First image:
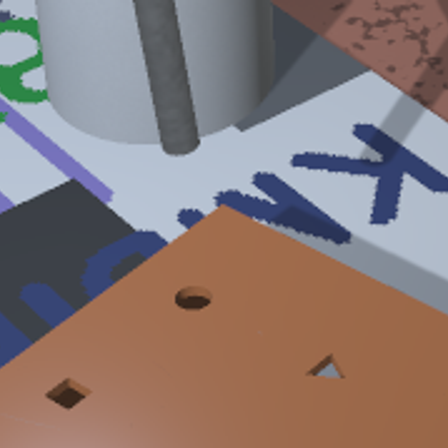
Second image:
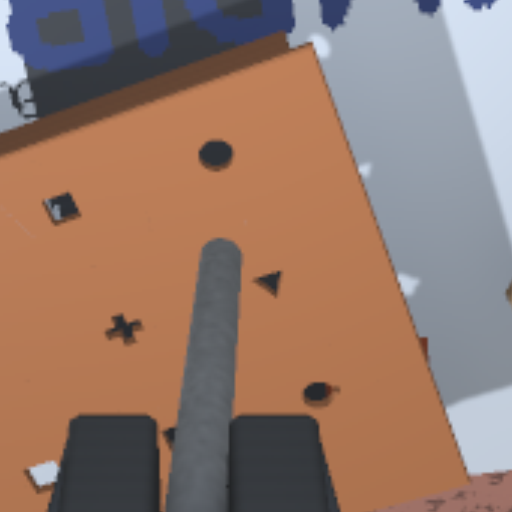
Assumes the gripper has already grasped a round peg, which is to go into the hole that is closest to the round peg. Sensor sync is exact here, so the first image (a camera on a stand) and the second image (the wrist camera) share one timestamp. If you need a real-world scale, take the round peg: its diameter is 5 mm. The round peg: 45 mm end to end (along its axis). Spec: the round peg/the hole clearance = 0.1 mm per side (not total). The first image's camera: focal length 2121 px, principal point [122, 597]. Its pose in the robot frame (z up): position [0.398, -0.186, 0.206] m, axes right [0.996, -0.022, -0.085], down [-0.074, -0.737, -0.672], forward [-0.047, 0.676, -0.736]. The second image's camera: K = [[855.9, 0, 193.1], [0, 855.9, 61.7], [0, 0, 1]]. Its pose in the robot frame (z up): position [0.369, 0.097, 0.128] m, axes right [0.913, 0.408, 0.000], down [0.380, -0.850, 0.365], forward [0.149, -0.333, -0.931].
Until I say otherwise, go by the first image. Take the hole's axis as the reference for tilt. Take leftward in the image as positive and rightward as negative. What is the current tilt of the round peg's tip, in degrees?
-5.1°
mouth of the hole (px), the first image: [193, 298]
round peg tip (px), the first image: [180, 144]
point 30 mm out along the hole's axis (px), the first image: [179, 118]
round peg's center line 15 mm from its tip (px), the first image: [162, 47]
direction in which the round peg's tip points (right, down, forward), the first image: [0.17, 0.66, 0.73]
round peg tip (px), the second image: [221, 256]
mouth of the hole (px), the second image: [216, 155]
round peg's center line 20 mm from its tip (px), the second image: [210, 368]
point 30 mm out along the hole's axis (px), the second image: [222, 277]
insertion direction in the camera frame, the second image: [0.00, -0.37, 0.93]
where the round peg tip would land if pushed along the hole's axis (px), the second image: [215, 155]
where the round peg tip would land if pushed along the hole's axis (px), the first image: [192, 298]
